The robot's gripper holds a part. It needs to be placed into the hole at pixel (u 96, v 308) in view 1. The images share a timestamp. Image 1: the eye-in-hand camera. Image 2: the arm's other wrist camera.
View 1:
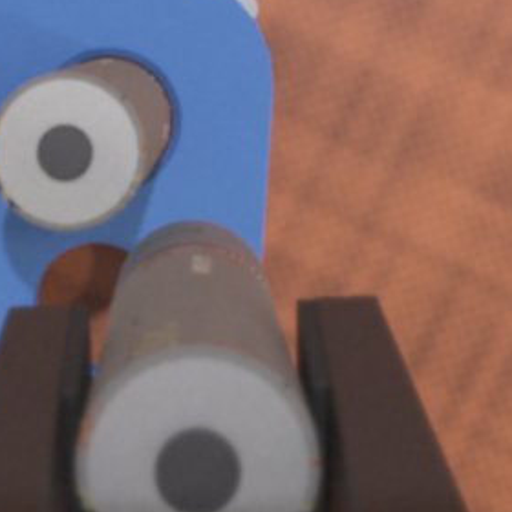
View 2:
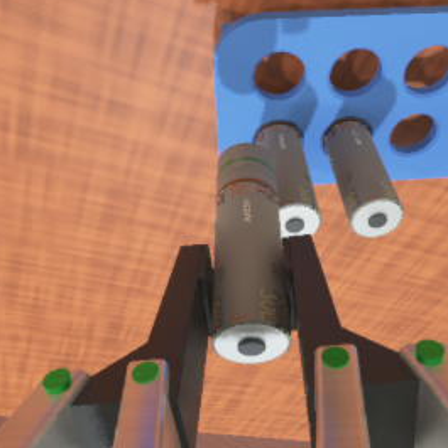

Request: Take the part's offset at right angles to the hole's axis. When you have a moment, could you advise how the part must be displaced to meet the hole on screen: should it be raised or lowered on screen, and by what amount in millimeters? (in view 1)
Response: Lowered, 9.4 mm

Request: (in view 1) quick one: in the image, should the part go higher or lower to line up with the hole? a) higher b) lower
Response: b

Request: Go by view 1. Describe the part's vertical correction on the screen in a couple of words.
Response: Move it down

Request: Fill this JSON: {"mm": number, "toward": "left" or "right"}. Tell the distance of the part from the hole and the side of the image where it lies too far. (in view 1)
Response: {"mm": 15.8, "toward": "right"}

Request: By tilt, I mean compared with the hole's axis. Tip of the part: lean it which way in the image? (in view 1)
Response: Right

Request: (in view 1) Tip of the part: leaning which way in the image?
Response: Left
